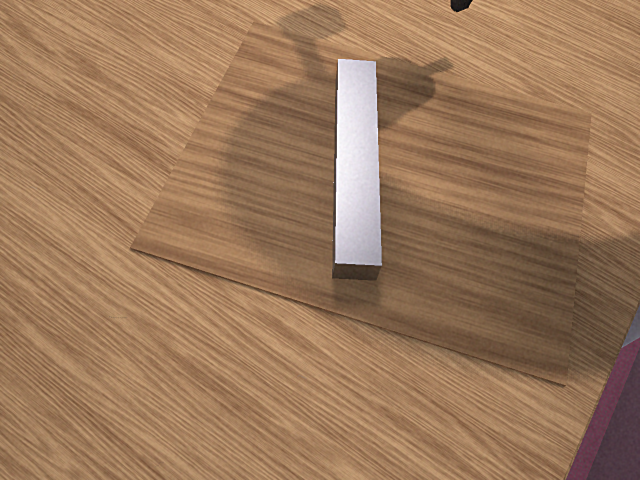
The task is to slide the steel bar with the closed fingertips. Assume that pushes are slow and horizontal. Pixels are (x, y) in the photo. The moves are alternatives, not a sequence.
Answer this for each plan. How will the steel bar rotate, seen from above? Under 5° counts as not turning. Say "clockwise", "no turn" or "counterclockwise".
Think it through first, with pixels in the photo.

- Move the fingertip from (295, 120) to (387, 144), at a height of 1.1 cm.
Center of mass: (355, 160)
Looking along the push, its line passes 2.3 cm left of the center of mass.
Pushing on the left turns it clockwise.
Answer: clockwise

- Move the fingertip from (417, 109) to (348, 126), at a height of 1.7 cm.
Center of mass: (355, 160)
Looking along the push, its line passes 2.8 cm right of the center of mass.
Pushing on the right turns it counterclockwise.
Answer: counterclockwise

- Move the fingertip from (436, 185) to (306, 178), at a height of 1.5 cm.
Center of mass: (355, 160)
Looking along the push, its line passes 2.0 cm left of the center of mass.
Pushing on the left turns it clockwise.
Answer: clockwise

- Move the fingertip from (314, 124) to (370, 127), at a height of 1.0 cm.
Center of mass: (355, 160)
Looking along the push, its line passes 3.3 cm left of the center of mass.
Pushing on the left turns it clockwise.
Answer: clockwise

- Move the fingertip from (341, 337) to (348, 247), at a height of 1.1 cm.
Center of mass: (355, 160)
The line of the push goes through the center of mass.
That leaves almost no lever to turn it.
Answer: no turn
